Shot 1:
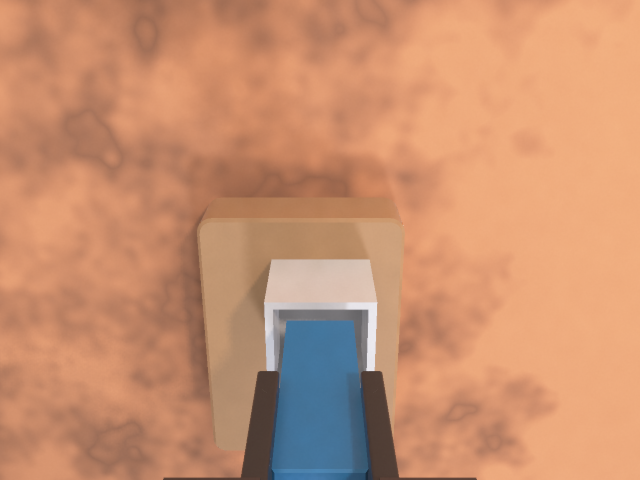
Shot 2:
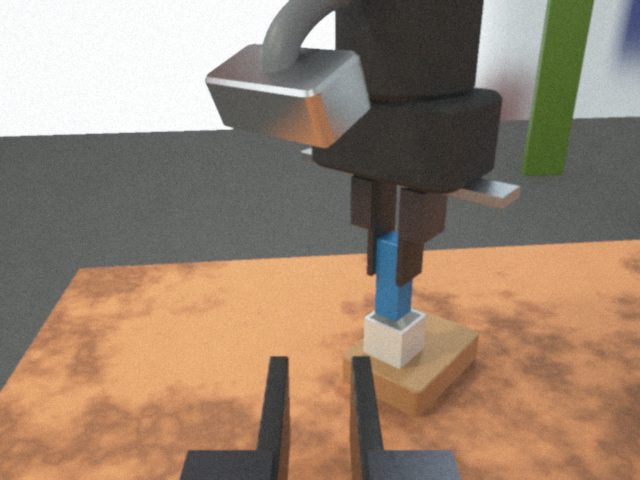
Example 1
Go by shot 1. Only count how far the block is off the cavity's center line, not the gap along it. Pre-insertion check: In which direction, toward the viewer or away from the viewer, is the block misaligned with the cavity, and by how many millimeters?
Toward the viewer, 3.6 mm
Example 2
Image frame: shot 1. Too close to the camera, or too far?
Too close.
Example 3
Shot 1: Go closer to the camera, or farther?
Farther.
